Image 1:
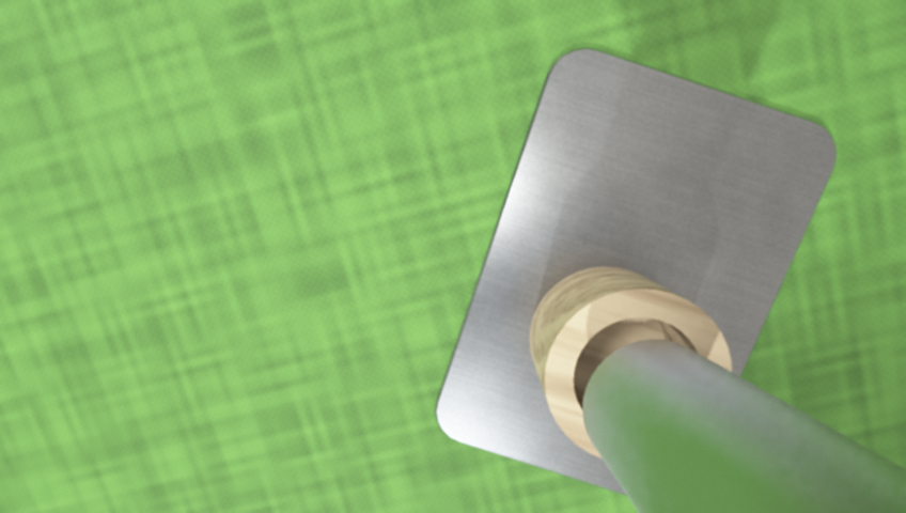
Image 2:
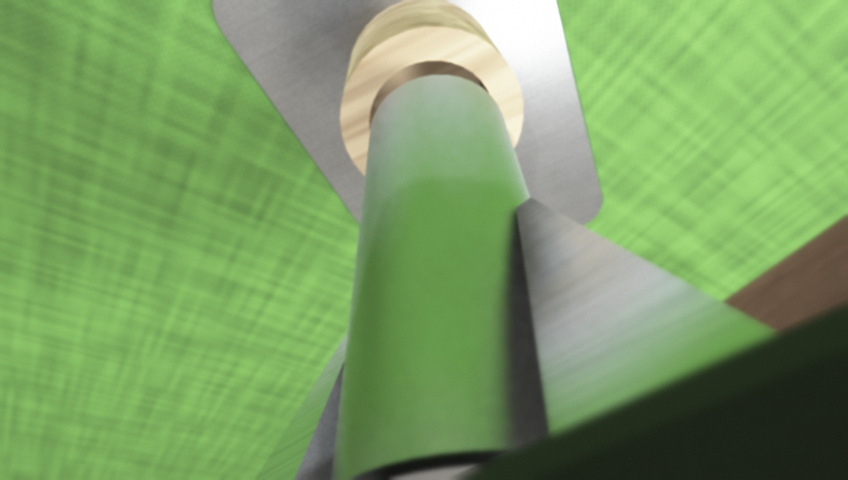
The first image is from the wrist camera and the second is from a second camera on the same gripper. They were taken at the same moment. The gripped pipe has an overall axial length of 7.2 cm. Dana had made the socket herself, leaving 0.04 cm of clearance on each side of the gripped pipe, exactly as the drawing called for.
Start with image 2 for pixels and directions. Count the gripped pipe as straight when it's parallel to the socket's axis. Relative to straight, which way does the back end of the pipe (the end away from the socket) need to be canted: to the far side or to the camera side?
Camera side

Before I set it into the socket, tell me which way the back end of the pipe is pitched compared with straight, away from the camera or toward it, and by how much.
Away from the camera by 5°

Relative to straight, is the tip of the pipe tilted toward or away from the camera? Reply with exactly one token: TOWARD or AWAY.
TOWARD

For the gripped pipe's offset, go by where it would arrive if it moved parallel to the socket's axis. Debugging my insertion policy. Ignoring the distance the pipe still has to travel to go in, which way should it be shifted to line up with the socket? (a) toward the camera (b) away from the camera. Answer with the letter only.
b

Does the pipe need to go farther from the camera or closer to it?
Farther from the camera, by 1.6 mm.

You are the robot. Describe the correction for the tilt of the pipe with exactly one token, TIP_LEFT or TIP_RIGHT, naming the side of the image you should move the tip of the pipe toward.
TIP_LEFT

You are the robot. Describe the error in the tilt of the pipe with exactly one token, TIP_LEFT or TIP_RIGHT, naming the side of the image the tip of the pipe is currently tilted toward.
TIP_RIGHT
